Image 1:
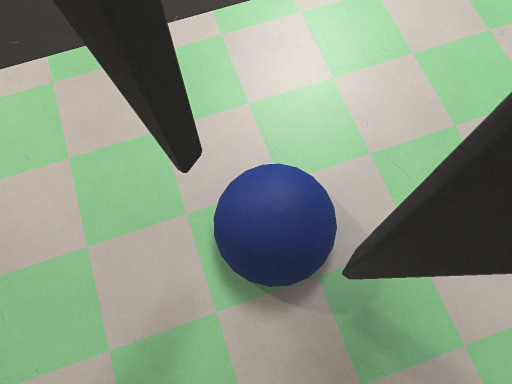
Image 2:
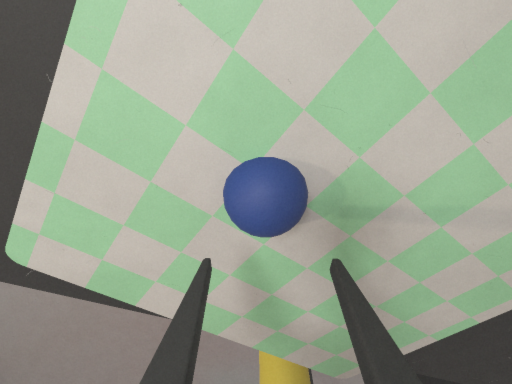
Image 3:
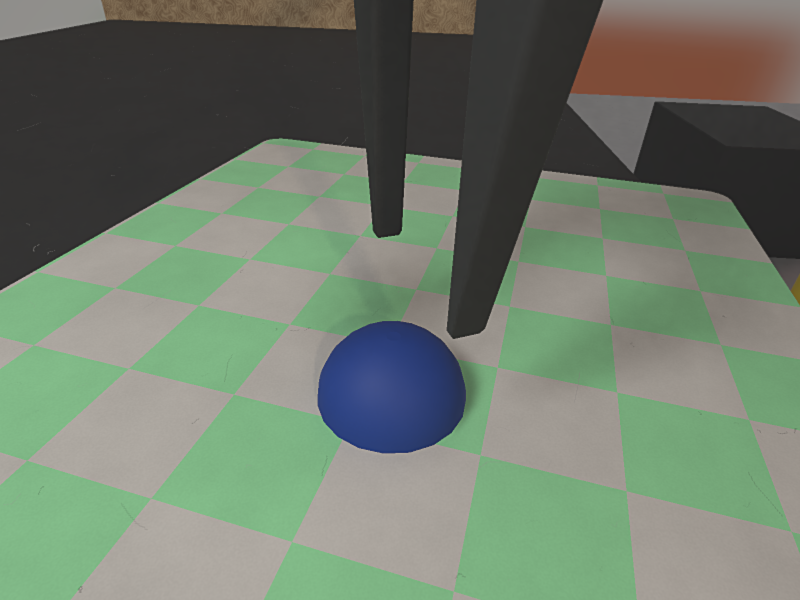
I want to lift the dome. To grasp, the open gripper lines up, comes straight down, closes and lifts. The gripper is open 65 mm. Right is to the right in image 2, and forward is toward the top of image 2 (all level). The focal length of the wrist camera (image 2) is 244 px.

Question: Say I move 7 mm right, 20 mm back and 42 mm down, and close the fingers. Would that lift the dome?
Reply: No.
